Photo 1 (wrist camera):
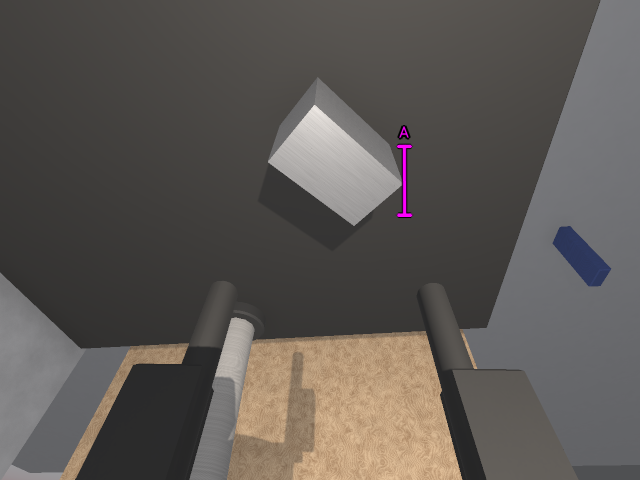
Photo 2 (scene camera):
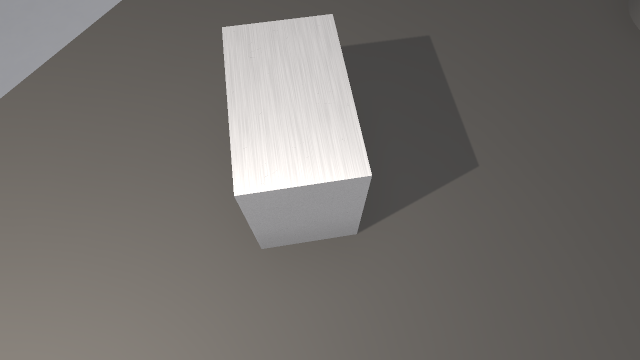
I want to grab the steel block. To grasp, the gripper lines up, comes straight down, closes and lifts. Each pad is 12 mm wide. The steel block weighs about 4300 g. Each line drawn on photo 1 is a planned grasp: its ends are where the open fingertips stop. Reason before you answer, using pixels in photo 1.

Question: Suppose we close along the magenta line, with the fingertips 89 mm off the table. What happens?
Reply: Open fingertips: (404, 146) and (404, 215)
Way in: clear.
Between the pads: nothing. They close 3 mm short of it.
Answer: The fingers miss it, and close on air.
